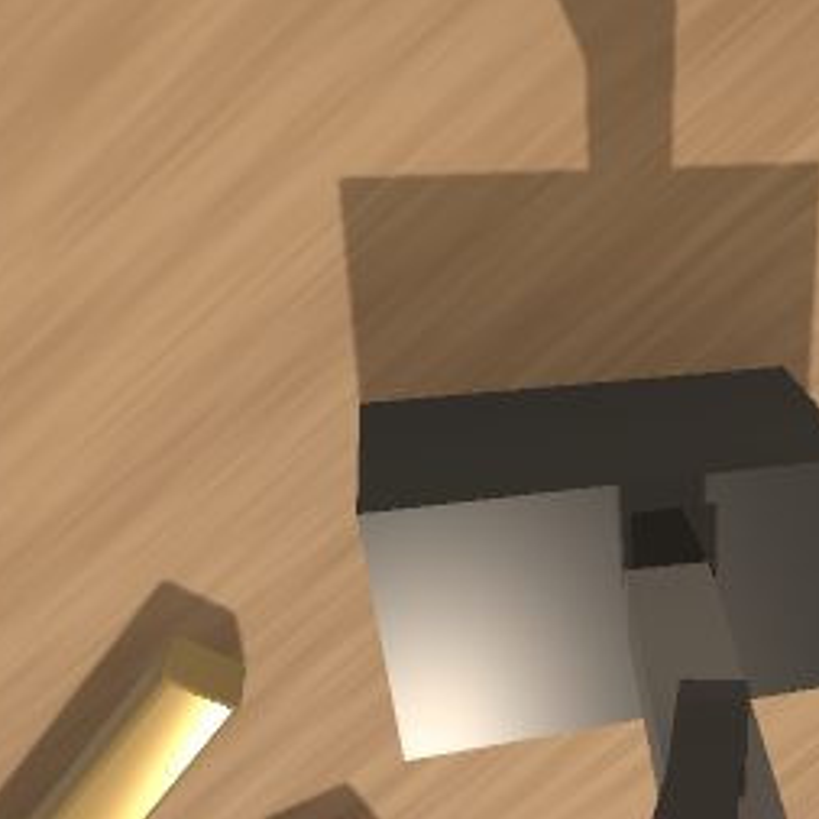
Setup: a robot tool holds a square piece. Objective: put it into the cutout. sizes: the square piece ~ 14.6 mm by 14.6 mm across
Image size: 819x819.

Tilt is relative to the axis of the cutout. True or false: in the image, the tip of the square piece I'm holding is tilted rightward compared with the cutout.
True

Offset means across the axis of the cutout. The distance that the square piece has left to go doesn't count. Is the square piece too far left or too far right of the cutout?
left

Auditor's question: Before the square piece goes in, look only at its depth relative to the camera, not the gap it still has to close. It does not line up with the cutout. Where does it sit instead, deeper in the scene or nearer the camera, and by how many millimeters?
Deeper in the scene, 5 mm

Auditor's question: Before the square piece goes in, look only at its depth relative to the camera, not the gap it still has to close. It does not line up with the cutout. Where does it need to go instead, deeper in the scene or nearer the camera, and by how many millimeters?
Nearer the camera, 5 mm

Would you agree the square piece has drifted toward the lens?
No
